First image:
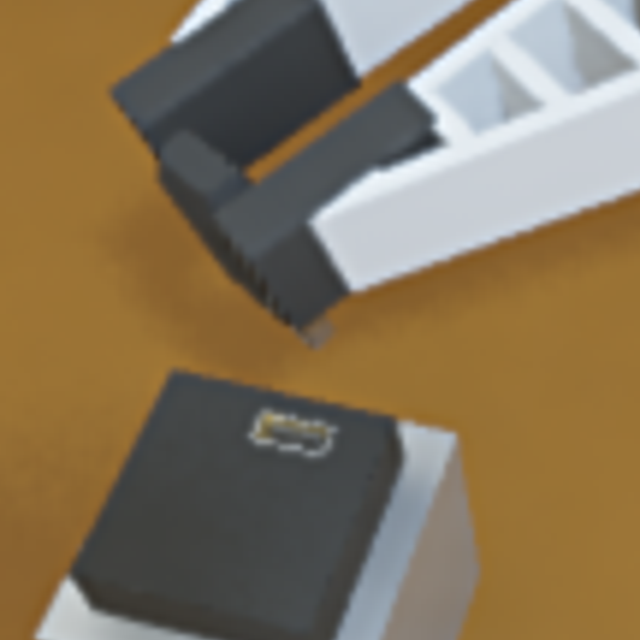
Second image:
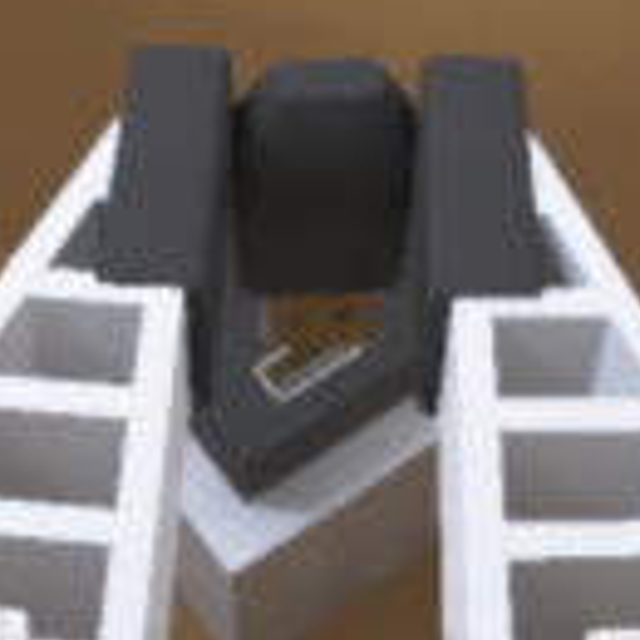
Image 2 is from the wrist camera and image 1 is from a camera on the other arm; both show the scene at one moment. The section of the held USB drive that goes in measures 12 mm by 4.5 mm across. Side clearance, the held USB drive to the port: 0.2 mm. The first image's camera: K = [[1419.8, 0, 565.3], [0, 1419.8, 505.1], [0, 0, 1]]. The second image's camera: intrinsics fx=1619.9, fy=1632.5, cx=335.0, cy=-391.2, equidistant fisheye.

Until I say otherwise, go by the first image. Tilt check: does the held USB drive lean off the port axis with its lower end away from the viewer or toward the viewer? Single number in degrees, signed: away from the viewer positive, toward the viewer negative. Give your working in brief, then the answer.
If it were straight, the held USB drive would be seen about 40° from end-on
It's seen about 37° from end-on
Its top leans 40 - 37 = 3° toward the viewer, so its lower end points away from the viewer
So: 3
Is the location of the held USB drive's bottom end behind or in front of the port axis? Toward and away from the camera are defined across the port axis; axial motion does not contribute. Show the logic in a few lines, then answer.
The first image: lower end at (303, 321), port at (292, 433)
The second image: lower end at (317, 332), port at (309, 358)
Let g be the gap along the axis, d the offset away from the first image's camera, and s the offset to the right in the first image
s ≈ 7.2 mm
In the first image it looks 16.1 mm out along the axis: 0.58 g + 0.81 d - 0.02 s = 16.1
In the second image it looks 0.8 mm across the axis (right is positive): 0.96 d - 0.3 s = 0.8
Solving: g = 23.7 mm, d = 3.1 mm
So: Behind
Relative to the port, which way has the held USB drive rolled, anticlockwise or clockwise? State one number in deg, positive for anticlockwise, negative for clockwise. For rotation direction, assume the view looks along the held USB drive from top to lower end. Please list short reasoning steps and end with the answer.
Across its lower end, its midline runs from (292, 330) to (313, 311)
Matched to the port, that would run from (298, 333) to (307, 308)
So it's rolled about 30° clockwise
So: -30
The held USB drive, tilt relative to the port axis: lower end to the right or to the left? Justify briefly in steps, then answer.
Lower end at (303, 321)
30 mm back along its center line: (227, 209)
If it were straight, that would be at (262, 186)
The difference has a component of 40.9 px to the left
At about 7.36 px/mm, that's 40.9 / 7.36 = 5.6 mm
Its top leans asin(5.6 / 30) = 11° that way, so its lower end points to the right
So: Right
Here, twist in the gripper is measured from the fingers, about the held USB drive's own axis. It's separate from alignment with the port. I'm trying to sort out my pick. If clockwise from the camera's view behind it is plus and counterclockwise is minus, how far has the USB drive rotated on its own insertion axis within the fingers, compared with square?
-8°
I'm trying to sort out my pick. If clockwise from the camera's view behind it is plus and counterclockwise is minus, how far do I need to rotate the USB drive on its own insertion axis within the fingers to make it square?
8°
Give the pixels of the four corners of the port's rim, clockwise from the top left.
(264, 414), (332, 429), (322, 453), (253, 437)
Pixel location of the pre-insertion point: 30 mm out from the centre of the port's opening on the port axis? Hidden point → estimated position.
(254, 323)
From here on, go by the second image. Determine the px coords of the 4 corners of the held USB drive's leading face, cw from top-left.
(262, 320), (367, 313), (372, 344), (265, 351)
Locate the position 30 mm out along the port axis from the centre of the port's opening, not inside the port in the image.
(312, 247)
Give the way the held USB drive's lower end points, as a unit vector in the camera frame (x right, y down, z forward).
[-0.03, 0.89, 0.46]
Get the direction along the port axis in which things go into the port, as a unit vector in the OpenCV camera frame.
[-0.03, 0.78, 0.62]
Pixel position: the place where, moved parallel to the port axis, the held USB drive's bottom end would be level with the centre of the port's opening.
(314, 413)
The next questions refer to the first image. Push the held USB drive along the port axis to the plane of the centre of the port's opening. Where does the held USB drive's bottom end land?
(329, 407)
